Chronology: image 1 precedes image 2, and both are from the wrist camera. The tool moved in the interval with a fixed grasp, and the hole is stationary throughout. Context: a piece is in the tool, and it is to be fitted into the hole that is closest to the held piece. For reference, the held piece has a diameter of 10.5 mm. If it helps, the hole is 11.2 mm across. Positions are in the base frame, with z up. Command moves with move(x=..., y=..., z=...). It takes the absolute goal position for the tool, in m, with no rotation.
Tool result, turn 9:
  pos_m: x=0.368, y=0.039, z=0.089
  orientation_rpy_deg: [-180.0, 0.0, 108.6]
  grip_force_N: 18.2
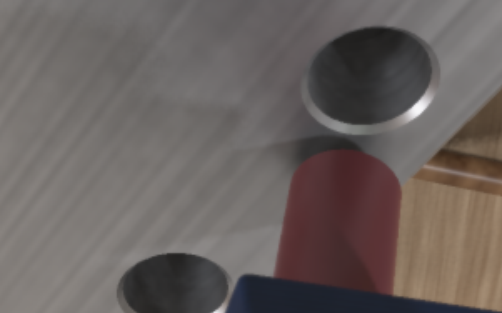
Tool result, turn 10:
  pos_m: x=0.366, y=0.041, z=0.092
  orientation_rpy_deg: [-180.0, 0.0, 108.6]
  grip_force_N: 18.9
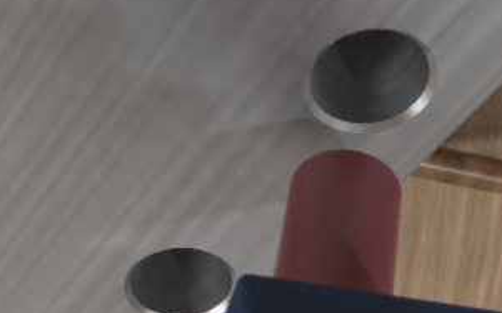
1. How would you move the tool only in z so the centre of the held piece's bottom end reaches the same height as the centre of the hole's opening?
move(x=0.366, y=0.041, z=0.086)

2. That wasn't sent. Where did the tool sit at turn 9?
x=0.368, y=0.039, z=0.089
